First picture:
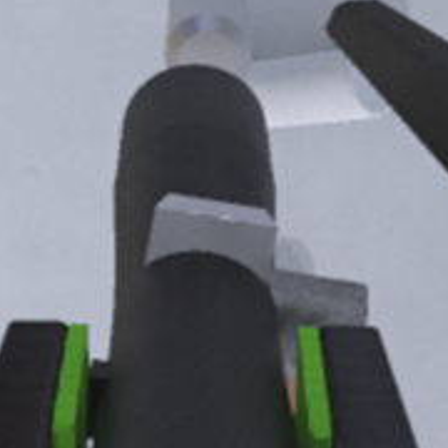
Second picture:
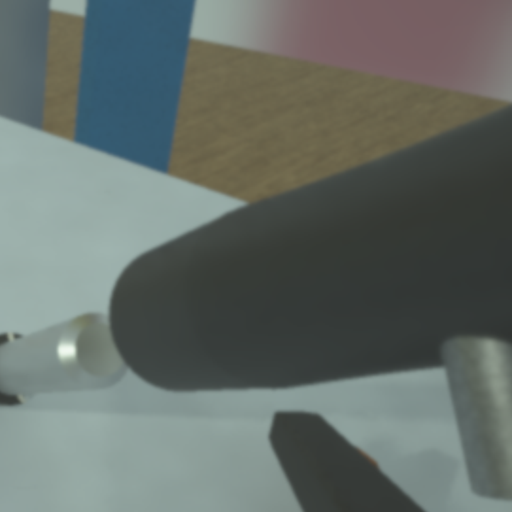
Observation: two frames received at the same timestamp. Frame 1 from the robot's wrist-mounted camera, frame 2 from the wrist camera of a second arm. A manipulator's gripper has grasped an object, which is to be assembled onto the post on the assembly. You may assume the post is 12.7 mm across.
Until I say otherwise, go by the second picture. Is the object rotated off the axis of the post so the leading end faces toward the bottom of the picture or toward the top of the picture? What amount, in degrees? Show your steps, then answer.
Leading end at [175, 318]
30 mm back along its center line: [351, 275]
If it were straight, that would be at [344, 274]
The difference has a component of 2.4 px toward the bottom of the picture
At about 12.0 px/mm, that's 2.4 / 12.0 = 0.2 mm
Its back end leans asin(0.2 / 30) = 0° that way
So: 0°

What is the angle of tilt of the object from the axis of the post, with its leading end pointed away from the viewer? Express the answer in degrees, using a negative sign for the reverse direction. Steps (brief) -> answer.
Leading end at [175, 318]
30 mm back along its center line: [351, 275]
If it were straight, that would be at [344, 274]
The difference has a component of 5.7 px away from the viewer
At about 10.15 px/mm, that's 5.7 / 10.15 = 0.6 mm
Its back end leans asin(0.6 / 30) = 1° that way, so its leading end points toward the viewer
So: -1
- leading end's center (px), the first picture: [194, 131]
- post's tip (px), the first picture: [208, 59]
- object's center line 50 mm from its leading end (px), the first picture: [195, 346]
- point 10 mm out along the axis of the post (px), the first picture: [208, 86]
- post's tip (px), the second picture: [100, 349]
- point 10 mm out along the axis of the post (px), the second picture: [125, 344]
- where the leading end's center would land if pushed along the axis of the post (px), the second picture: [99, 338]
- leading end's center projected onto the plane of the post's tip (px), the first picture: [195, 56]
